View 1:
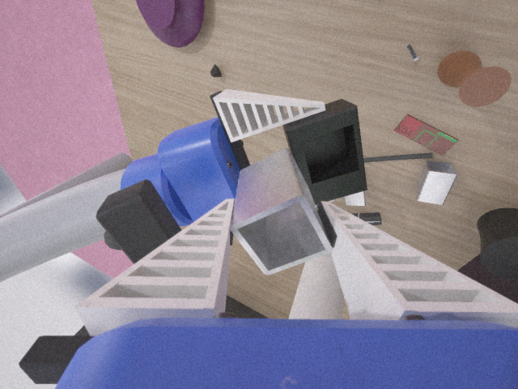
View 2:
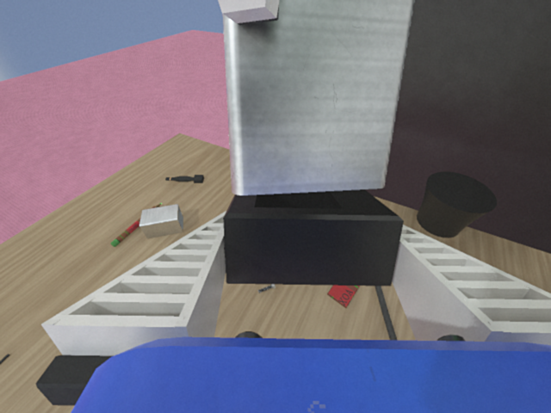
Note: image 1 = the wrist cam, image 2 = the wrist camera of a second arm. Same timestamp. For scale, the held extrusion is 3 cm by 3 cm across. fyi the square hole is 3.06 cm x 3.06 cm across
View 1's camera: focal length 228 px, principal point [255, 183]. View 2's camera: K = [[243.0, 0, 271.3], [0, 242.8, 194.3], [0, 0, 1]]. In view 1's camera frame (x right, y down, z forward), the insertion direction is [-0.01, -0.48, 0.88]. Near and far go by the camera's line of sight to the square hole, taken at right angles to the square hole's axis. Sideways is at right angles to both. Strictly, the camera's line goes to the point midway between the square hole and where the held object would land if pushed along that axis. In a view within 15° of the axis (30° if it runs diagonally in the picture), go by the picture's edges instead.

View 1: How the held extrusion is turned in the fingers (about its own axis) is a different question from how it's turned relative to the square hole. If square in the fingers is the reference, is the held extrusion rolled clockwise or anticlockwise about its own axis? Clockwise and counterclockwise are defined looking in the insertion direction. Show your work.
Across its tip, its midline runs from [251, 192] to [299, 169]
Square in the fingers, that would run from [248, 180] to [301, 182]
So it's rolled about 31° anticlockwise
Answer: Anticlockwise
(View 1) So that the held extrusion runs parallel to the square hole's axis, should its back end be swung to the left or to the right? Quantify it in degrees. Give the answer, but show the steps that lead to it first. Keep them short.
Tip at [274, 181]
30 mm back along its center line: [278, 212]
If it were straight, that would be at [280, 212]
The difference has a component of 1.4 px to the left
At about 2.21 px/mm, that's 1.4 / 2.21 = 0.6 mm
Its back end leans asin(0.6 / 30) = 1° that way, so its tip points to the right
Answer: Right, 1 degree
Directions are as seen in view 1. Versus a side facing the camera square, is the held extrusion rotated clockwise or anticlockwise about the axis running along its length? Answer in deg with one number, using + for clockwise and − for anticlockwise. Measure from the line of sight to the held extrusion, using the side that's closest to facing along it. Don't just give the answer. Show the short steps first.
Across its tip, its midline runs from [251, 192] to [299, 169]
Square to the camera, that would run from [248, 184] to [301, 177]
So it's rolled about 20° anticlockwise
Answer: -20
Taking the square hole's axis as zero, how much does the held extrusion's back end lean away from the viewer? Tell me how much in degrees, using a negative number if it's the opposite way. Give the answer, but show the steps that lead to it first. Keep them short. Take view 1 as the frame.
If it were straight, the held extrusion would be seen about 29° from end-on
It's seen about 28° from end-on
Its back end leans 29 - 28 = 1° toward the viewer, so its tip points away from the viewer
Answer: -1
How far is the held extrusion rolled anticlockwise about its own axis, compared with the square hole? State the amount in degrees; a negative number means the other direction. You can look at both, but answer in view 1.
10
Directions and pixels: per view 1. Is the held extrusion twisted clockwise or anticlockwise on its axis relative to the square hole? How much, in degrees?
Anticlockwise, 10 degrees
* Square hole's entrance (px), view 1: [331, 156]
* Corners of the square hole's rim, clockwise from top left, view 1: [301, 141], [353, 124], [359, 170], [312, 184]
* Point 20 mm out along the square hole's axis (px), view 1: [342, 170]
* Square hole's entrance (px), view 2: [294, 194]
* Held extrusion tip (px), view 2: [293, 172]
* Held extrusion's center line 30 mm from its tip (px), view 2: [299, 26]
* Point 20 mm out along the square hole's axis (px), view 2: [297, 144]
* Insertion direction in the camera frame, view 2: [-0.02, 0.95, 0.30]
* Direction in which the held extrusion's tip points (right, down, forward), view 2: [-0.01, 0.95, 0.32]
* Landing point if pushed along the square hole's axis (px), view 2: [291, 236]
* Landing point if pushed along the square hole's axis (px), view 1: [272, 168]
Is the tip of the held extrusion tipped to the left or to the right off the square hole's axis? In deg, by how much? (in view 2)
0 degrees
